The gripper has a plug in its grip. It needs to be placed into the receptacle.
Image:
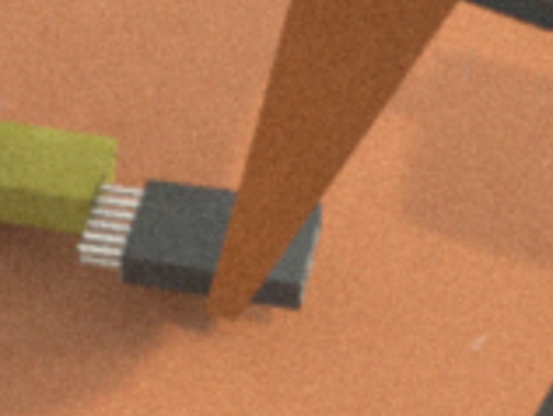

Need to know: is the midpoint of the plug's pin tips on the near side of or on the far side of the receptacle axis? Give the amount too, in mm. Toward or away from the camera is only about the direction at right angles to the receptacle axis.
Hard to tell from this view: probably between 9.0 mm to the near side and 3.0 mm to the far side. A closer look or another angle would help.
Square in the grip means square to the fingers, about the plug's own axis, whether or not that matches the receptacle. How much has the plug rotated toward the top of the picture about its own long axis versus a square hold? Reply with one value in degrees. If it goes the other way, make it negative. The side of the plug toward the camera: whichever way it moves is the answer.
-10
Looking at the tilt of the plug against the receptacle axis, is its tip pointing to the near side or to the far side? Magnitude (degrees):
Far side, 4°
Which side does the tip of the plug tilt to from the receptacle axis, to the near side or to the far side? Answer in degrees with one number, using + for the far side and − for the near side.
4
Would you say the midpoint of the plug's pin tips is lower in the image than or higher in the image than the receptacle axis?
Lower
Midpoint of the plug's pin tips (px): [91, 223]
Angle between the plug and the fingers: 74°
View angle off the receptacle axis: 79°
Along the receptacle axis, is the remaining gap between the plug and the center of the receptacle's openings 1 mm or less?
Yes
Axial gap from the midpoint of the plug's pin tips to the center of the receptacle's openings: 0.4 mm
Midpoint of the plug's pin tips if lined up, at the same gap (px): [105, 186]
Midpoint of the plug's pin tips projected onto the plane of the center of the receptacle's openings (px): [89, 223]
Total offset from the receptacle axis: 8.4 mm
